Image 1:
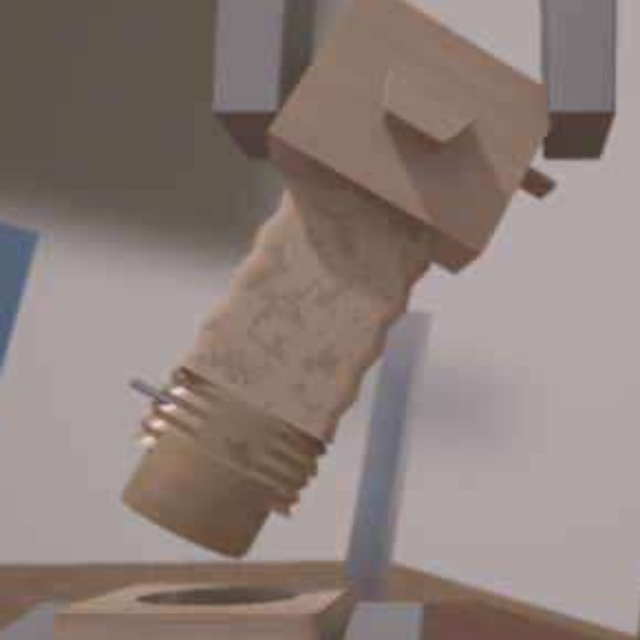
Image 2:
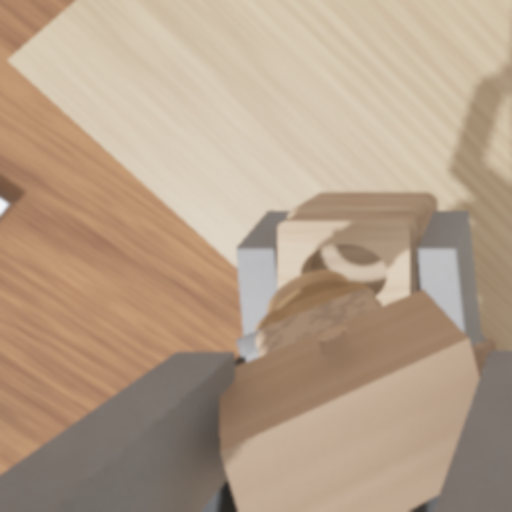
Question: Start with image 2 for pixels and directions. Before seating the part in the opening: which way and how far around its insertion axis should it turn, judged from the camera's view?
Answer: clockwise 14.7°

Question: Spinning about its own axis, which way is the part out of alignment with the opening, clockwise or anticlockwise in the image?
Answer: It's out anticlockwise.

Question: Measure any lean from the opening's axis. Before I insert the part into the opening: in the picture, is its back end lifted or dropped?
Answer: Lifted

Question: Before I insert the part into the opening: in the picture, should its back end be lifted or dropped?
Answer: Dropped

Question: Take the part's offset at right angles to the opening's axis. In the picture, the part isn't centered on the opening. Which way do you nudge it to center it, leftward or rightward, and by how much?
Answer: Rightward, 5.0 mm

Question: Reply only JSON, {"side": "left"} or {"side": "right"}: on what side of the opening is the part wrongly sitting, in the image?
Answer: {"side": "left"}

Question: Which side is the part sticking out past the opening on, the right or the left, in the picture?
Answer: left

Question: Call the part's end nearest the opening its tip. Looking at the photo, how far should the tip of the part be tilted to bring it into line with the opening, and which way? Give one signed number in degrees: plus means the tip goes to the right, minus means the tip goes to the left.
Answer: 27.0°

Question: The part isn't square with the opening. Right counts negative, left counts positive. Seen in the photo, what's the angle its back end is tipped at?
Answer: -27.0°

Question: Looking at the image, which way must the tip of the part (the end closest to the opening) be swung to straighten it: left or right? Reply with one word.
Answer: right

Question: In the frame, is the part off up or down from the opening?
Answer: down

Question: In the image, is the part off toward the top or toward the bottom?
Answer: Bottom

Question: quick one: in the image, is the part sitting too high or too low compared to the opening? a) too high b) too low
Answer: b

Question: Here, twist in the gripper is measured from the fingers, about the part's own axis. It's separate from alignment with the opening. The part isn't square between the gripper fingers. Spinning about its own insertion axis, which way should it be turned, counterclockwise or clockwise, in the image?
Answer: clockwise

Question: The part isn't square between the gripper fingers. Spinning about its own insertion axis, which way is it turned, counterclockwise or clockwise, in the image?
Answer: counterclockwise

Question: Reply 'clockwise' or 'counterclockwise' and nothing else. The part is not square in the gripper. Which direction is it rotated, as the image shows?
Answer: counterclockwise
